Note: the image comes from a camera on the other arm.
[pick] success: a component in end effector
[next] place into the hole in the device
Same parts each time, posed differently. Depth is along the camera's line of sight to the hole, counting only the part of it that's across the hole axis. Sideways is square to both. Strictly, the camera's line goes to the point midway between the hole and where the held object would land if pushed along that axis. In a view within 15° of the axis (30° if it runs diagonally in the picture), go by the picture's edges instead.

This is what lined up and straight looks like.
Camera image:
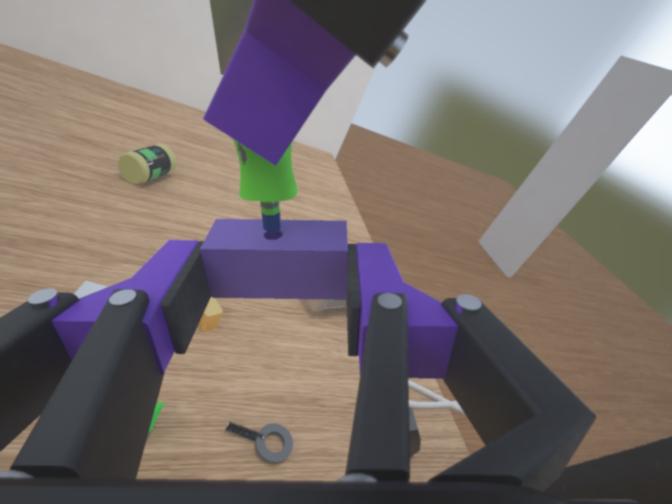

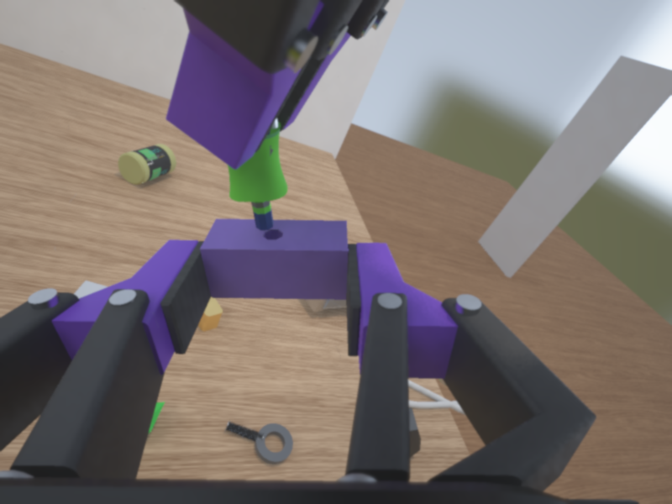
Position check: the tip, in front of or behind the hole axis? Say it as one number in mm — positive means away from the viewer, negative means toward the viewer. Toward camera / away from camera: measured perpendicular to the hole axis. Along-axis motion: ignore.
1
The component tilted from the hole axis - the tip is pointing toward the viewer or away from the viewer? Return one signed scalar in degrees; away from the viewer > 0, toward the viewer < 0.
3
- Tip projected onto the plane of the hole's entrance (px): (265, 232)
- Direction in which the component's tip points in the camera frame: [0.03, 0.78, 0.62]
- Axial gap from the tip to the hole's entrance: 2 mm

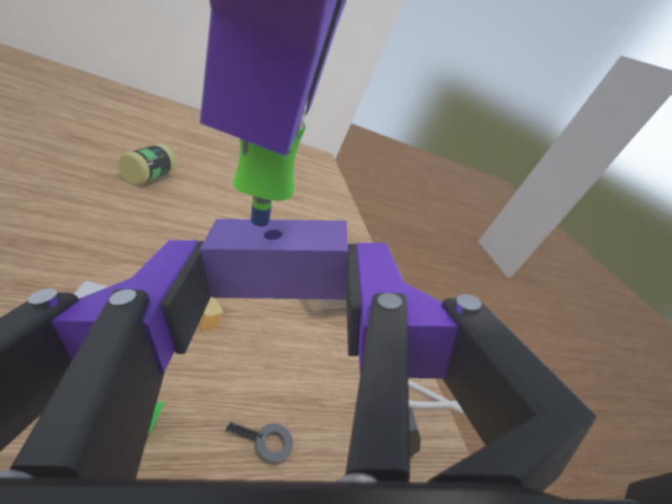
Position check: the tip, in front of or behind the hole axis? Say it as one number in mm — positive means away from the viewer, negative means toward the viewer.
-2
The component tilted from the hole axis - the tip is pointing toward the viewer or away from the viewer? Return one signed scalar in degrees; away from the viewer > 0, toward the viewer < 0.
7
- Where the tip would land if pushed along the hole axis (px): (262, 239)
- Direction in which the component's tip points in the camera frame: [-0.22, 0.75, 0.63]
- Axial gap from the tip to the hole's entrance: 5 mm

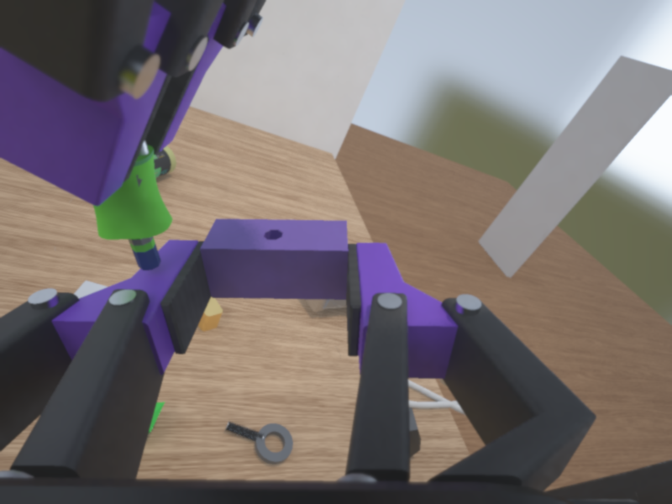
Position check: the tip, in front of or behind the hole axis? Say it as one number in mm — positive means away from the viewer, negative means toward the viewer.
-5
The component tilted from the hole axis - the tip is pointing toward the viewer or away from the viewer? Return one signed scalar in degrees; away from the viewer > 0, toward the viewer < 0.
0
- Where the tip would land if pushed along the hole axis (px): (151, 269)
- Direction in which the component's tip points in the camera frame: [-0.02, 0.81, 0.58]
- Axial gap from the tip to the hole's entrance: 1 mm

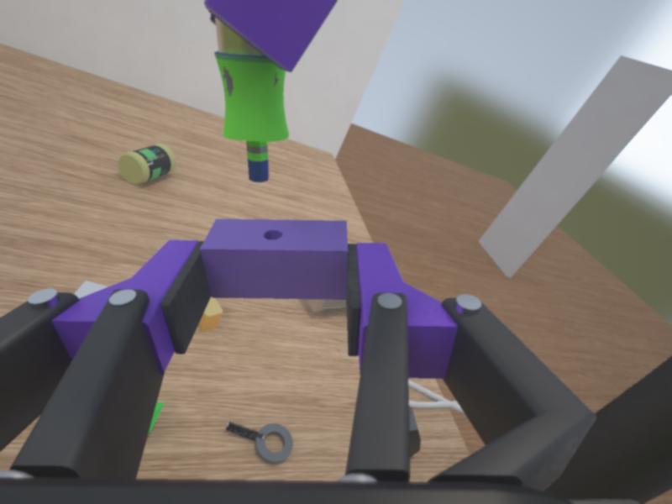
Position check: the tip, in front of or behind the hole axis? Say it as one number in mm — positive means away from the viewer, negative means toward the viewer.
-2
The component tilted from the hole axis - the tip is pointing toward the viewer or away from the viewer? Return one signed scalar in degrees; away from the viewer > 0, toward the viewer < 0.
-2
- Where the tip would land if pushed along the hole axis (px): (265, 238)
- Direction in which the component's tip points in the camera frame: [-0.06, 0.84, 0.54]
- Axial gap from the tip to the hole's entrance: 16 mm

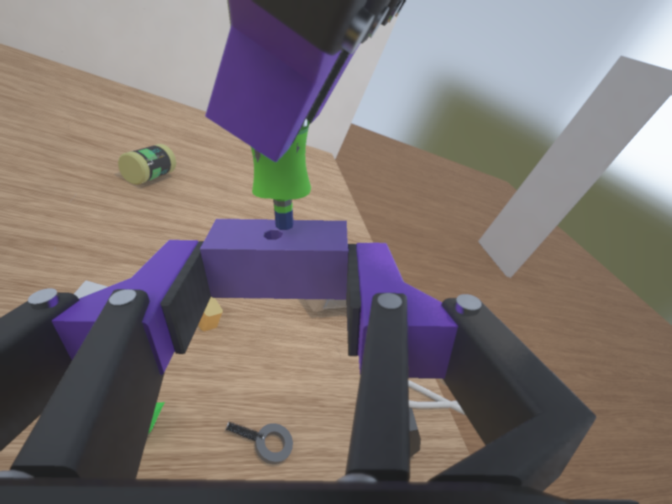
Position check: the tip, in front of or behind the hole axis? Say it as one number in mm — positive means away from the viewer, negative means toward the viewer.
-1
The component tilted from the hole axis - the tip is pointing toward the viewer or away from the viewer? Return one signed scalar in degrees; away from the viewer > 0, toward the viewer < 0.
0
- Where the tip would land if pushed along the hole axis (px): (285, 235)
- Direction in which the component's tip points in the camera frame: [-0.02, 0.82, 0.58]
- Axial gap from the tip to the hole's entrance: 3 mm
